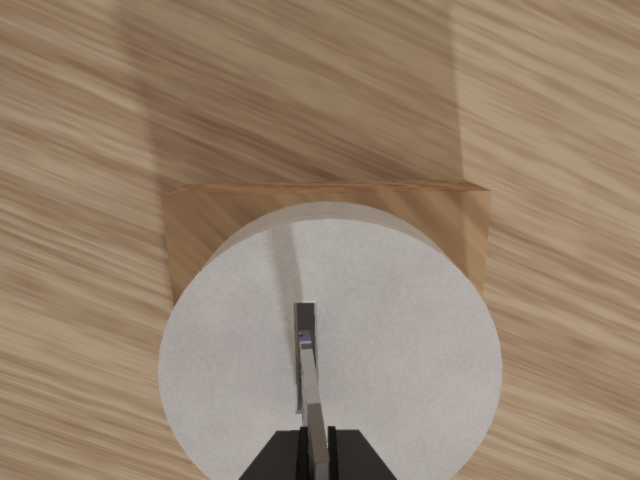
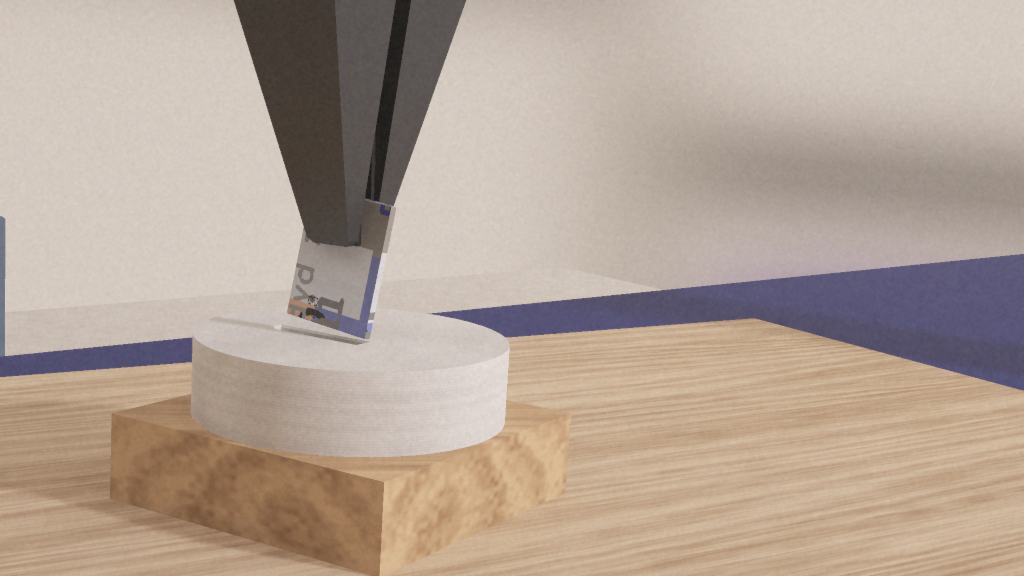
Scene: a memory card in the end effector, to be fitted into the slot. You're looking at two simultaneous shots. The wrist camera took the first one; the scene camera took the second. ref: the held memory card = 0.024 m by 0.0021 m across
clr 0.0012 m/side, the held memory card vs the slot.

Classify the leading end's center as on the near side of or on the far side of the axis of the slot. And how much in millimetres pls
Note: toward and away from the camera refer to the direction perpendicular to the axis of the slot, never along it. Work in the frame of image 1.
far side, 2.8 mm

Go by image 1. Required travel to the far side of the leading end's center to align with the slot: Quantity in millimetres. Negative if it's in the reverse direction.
-2.8

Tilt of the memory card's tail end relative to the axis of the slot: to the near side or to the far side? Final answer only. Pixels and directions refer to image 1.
far side

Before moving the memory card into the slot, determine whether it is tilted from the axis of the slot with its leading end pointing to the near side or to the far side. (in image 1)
near side

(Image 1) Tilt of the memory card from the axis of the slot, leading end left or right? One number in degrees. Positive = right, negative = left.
-7
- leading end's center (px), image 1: (305, 377)
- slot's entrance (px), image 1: (305, 359)
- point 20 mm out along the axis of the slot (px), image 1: (301, 421)
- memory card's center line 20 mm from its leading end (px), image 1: (314, 455)
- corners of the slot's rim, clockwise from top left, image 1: (293, 303), (314, 303), (316, 411), (297, 412)
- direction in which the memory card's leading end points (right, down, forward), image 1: [-0.10, -0.36, 0.93]
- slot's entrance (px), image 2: (317, 334)
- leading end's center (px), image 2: (327, 326)
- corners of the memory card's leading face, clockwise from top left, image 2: (286, 313), (292, 313), (369, 339), (364, 339)
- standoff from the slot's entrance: 2.5 mm
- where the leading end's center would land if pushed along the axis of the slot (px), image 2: (327, 336)
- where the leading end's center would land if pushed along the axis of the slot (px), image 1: (305, 371)
